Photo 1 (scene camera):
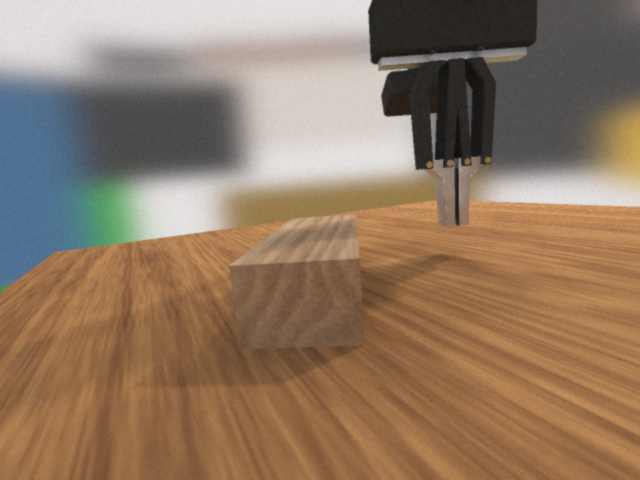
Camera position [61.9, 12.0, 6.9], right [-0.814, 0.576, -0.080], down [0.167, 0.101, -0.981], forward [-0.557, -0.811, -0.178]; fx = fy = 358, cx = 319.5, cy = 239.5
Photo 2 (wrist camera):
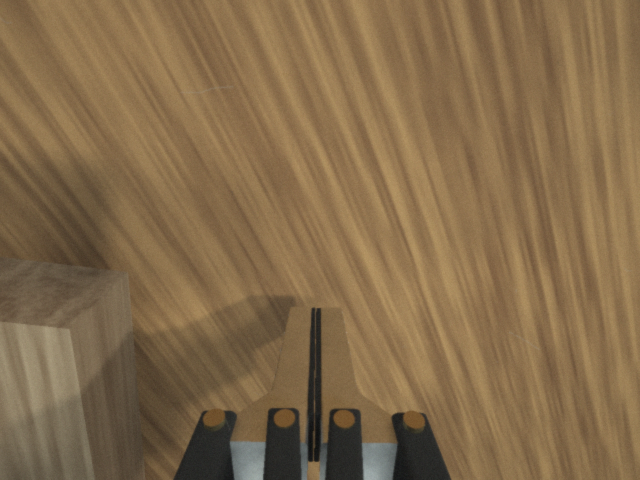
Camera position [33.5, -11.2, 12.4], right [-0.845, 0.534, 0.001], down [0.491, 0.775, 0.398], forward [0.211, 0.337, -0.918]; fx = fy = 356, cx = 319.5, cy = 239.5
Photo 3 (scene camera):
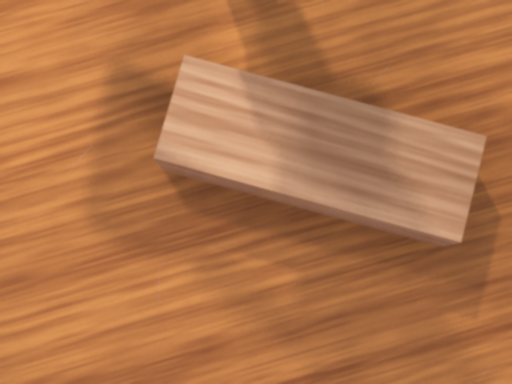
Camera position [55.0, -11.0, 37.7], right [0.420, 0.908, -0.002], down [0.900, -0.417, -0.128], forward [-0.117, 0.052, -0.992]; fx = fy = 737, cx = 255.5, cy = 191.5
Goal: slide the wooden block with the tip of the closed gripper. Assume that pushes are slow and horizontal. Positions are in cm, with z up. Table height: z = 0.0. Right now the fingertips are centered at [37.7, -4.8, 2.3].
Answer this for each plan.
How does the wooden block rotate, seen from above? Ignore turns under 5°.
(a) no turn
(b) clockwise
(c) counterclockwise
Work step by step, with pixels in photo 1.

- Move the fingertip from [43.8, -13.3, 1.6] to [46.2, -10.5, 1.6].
Center of mass: [315, 260]
Path: [326, 235] to [323, 243]
The line of the push goes through the center of mass.
That leaves almost no lever to turn it.
Answer: a
